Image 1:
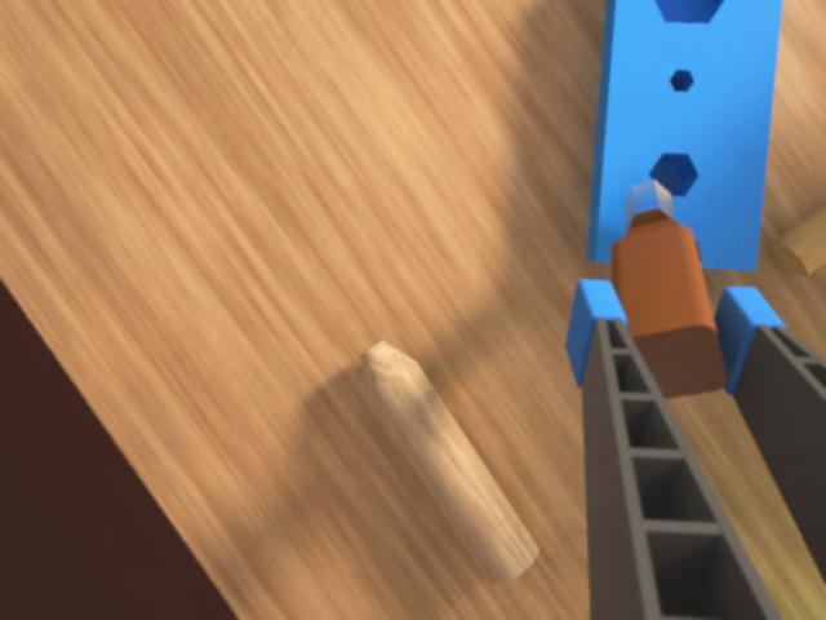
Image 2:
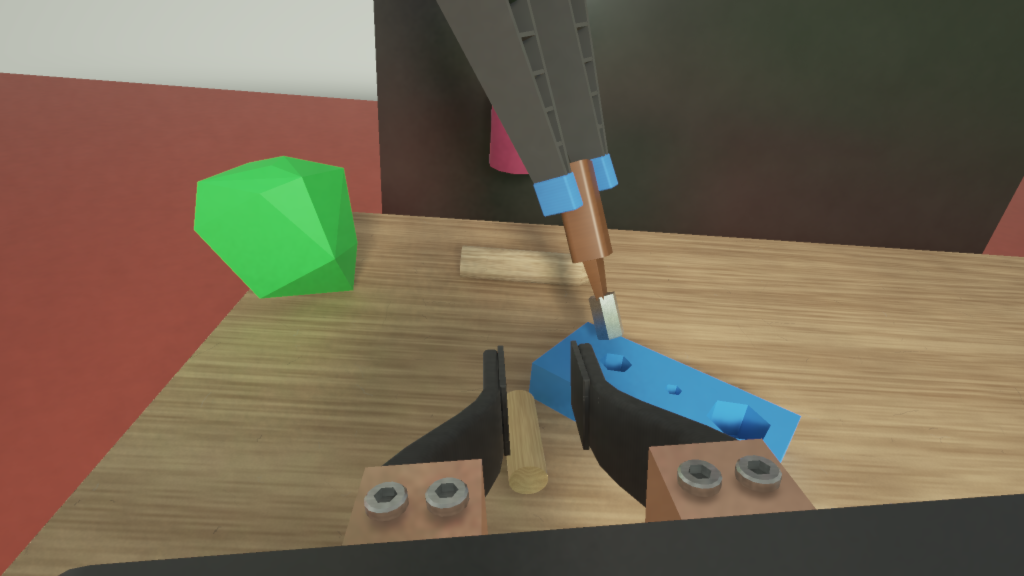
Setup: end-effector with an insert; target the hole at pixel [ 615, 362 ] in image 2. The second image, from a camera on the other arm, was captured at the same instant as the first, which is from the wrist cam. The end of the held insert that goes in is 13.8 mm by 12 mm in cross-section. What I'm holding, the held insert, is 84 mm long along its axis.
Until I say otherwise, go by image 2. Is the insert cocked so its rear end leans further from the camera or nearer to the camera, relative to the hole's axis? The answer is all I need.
further
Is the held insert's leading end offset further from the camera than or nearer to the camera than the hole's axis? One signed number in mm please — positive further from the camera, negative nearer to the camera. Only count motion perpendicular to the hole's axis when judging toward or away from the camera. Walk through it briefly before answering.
Image 2: leading end at [611, 336], hole at [615, 362]
Image 1: leading end at [647, 199], hole at [673, 174]
Let g be the gap along the axis, d the offset away from image 2's camera, and s the offset to the right in image 2
s ≈ -4.5 mm
In image 2 it looks 11.8 mm out along the axis: 0.82 g + 0.57 d + 0.01 s = 11.8
In image 1 it looks -9.4 mm out along the axis: 0.28 g - 0.96 d + 0.01 s = -9.4
Solving: g = 6.4 mm, d = 11.6 mm
Answer: 11.6
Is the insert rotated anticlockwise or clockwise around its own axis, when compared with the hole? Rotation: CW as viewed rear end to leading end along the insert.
anticlockwise
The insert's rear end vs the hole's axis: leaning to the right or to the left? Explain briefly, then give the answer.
Leading end at [611, 336]
50 mm back along its center line: [588, 236]
If it were straight, that would be at [629, 242]
The difference has a component of 43.3 px to the left
At about 2.2 px/mm, that's 43.3 / 2.2 = 19.7 mm
Its rear end leans asin(19.7 / 50) = 23° that way, so its leading end points to the right
Answer: left
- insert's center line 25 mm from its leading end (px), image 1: [652, 236]
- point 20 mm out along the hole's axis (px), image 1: [693, 167]
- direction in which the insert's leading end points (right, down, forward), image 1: [0.23, -0.53, 0.82]
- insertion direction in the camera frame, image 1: [0.10, -0.07, 0.99]
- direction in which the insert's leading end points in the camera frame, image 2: [0.24, 0.97, 0.09]
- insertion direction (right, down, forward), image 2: [-0.07, 0.88, 0.48]
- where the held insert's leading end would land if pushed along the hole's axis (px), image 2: [609, 347]
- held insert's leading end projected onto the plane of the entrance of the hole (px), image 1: [642, 200]
